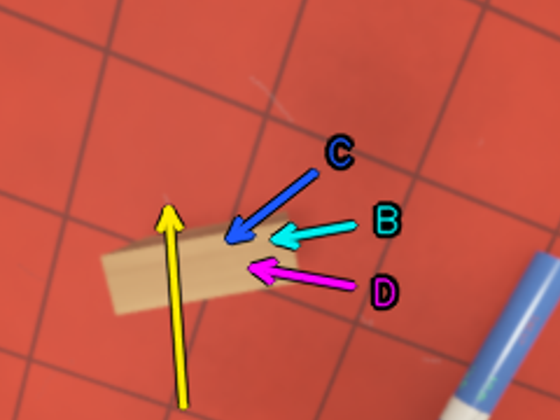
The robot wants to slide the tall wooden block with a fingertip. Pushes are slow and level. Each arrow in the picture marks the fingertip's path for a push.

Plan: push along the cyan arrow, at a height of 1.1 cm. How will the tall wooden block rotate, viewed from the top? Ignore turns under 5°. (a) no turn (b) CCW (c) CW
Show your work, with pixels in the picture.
The push goes from (352, 225) to (275, 239).
In the picture, it goes mostly left.
The center of mass is at (212, 256). Projected to the push's height, it's at (217, 249).
The push's line passes through the center of mass.
Pushing left, through the center of mass, slides it with almost no turn.
Answer: a
